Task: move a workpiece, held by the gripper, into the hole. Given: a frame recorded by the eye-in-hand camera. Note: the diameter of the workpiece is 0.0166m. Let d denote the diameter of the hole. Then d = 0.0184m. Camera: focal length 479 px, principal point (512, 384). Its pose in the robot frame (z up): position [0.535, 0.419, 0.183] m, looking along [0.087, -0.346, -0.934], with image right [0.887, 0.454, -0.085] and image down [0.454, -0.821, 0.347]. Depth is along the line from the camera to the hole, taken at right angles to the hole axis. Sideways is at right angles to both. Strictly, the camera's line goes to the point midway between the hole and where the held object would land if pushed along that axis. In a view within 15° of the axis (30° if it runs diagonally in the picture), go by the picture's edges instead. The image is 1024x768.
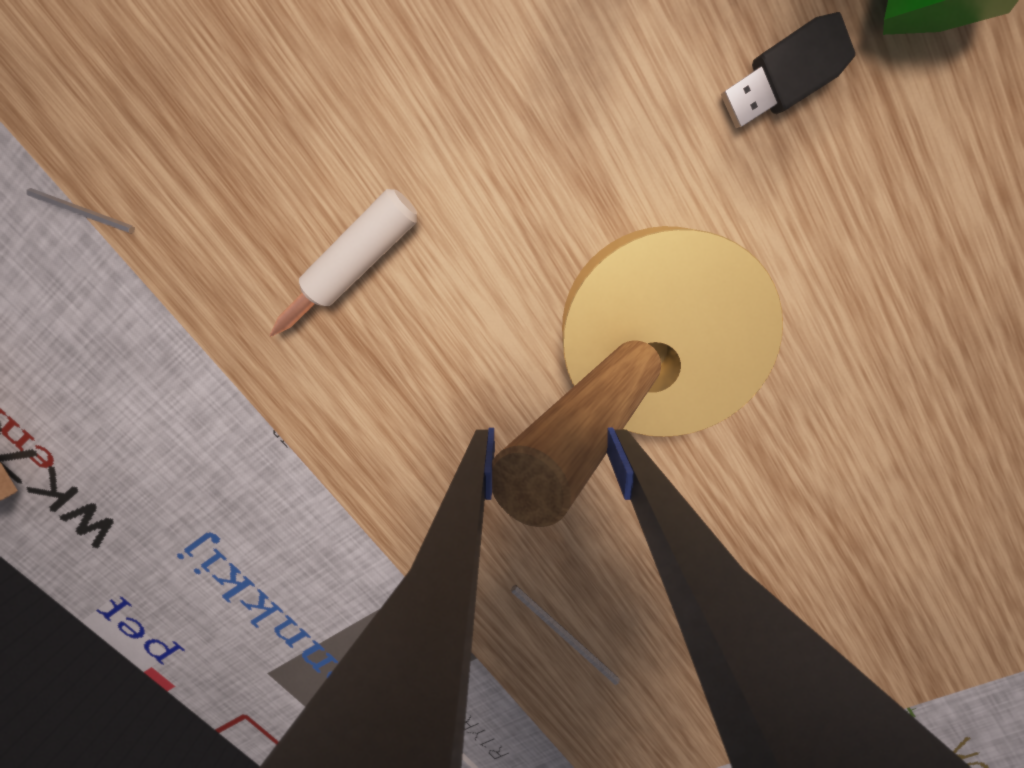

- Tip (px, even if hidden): (636, 363)
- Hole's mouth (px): (653, 367)
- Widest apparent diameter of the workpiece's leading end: 44 px
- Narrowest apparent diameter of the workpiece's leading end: 41 px
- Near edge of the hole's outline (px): (641, 345)
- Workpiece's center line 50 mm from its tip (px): (590, 416)
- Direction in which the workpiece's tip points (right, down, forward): [0.45, -0.30, 0.84]
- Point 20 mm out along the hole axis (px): (666, 388)
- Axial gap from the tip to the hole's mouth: 4 mm
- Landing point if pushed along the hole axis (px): (634, 360)

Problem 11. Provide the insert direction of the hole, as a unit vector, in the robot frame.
[0.00, 0.00, -1.00]

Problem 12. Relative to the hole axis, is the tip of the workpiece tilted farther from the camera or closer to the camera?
Farther

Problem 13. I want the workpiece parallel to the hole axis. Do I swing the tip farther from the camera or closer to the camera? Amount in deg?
Closer, 13°

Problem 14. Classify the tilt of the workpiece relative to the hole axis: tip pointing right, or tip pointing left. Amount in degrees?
Right, 18°

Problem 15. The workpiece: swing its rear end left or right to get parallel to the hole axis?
Right

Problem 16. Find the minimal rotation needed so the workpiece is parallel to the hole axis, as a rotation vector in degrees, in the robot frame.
[-9, 20, 0]

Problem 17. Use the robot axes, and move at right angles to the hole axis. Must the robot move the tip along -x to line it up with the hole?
No

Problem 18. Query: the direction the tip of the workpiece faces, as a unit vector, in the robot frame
[0.34, 0.16, -0.93]

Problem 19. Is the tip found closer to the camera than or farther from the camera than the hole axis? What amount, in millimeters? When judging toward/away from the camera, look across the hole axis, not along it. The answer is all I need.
Closer, 6 mm

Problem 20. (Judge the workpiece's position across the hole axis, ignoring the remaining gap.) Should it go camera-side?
No.
